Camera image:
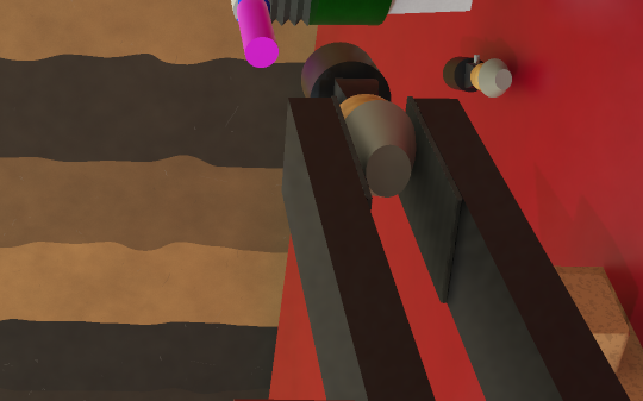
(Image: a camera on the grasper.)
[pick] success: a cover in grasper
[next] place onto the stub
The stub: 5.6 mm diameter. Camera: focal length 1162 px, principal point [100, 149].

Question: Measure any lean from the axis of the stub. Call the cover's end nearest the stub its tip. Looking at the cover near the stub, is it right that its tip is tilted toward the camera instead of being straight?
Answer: No
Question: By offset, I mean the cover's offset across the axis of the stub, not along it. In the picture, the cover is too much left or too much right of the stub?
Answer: Too much right
